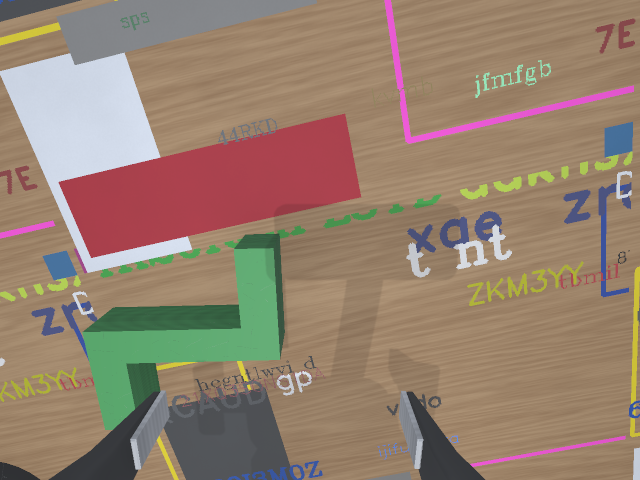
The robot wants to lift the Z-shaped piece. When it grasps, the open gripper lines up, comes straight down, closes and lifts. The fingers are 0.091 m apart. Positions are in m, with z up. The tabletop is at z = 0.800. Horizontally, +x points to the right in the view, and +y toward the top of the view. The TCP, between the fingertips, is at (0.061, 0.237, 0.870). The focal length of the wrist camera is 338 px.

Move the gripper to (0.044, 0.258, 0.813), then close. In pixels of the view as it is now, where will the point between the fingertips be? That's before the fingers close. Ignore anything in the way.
(261, 293)

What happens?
It's held firmly, and lifts cleanly.

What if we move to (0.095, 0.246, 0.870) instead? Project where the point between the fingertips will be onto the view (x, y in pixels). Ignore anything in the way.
(370, 382)

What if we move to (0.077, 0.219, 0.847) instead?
(324, 397)

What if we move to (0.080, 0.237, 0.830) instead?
(328, 345)
